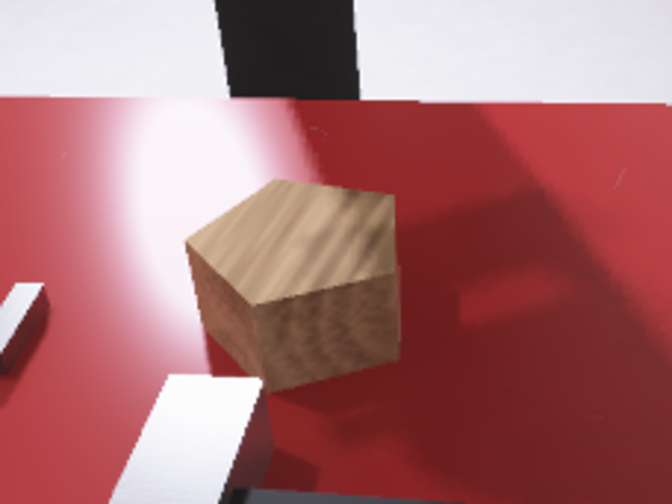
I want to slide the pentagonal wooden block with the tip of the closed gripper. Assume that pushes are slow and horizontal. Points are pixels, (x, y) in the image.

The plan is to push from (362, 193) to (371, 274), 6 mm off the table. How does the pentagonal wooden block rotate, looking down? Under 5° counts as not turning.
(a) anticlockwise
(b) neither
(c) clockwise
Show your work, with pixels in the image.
In the image, it goes mostly down.
The center of mass is at (306, 279). Projected to the push's height, it's at (309, 306).
The push's line passes right of the center of mass.
Pushing down, right of the center of mass, turns it clockwise.
Answer: c
